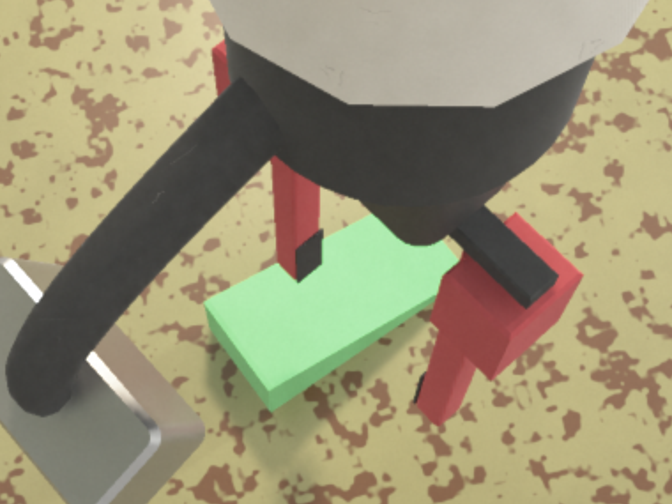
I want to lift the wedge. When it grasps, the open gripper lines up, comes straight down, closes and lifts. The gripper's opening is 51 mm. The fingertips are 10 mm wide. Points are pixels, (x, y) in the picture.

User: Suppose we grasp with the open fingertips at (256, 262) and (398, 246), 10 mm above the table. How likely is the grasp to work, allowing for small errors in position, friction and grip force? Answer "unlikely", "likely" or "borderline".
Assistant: unlikely
